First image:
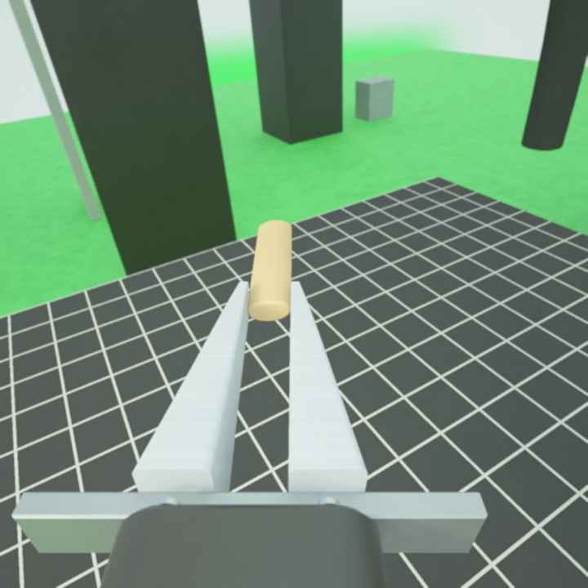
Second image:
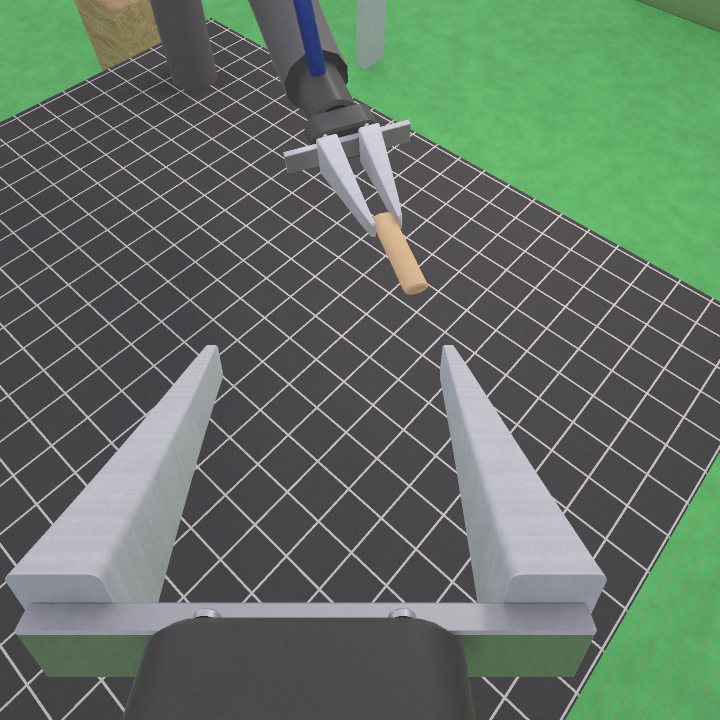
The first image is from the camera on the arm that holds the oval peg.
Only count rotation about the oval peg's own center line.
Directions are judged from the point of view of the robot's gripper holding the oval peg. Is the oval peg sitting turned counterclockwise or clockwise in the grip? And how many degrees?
6.1 degrees counterclockwise
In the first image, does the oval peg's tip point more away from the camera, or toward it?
Away
